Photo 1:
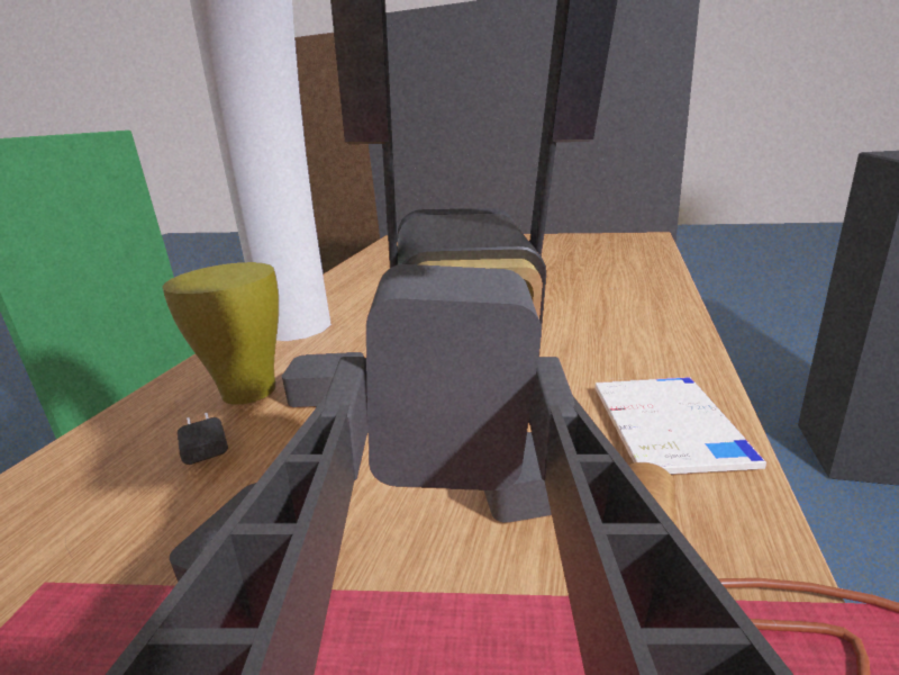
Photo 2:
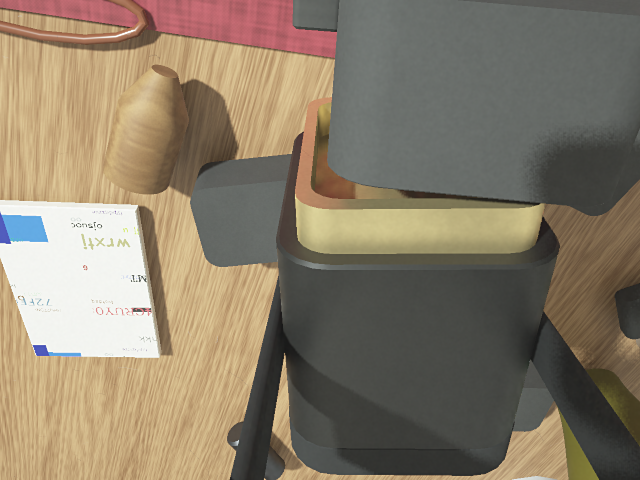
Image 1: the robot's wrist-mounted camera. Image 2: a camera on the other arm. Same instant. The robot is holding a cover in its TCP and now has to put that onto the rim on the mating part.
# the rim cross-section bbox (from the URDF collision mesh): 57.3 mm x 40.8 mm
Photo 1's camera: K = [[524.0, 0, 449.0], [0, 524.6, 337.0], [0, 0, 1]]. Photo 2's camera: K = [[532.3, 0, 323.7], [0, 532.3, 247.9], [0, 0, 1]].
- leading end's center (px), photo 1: [449, 357]
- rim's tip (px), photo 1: [475, 352]
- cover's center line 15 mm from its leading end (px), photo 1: [449, 382]
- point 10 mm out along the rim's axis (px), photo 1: [479, 367]
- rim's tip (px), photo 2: [404, 139]
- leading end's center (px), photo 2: [449, 127]
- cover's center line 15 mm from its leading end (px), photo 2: [465, 47]
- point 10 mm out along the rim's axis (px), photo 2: [408, 89]
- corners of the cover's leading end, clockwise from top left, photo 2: [342, 76], [526, 93], [630, 212], [323, 183]
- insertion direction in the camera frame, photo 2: [0.02, 0.84, 0.54]
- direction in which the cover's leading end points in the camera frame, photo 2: [-0.07, 0.84, 0.54]
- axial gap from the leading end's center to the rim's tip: 2 mm
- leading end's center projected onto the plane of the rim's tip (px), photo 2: [448, 138]
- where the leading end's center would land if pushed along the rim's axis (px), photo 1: [448, 354]

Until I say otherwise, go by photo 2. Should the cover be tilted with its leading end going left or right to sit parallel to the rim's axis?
right

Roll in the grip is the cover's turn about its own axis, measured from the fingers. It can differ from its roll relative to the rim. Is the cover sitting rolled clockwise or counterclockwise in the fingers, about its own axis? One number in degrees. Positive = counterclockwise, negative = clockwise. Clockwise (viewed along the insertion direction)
-3

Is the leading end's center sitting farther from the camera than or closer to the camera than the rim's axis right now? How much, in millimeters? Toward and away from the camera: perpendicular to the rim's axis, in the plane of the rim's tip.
2 mm farther

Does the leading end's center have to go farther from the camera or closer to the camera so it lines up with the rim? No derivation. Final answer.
closer

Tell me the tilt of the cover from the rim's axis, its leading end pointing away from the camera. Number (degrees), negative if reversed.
-1

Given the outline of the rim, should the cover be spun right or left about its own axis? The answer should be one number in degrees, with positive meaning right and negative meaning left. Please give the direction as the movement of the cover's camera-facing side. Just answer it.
+3
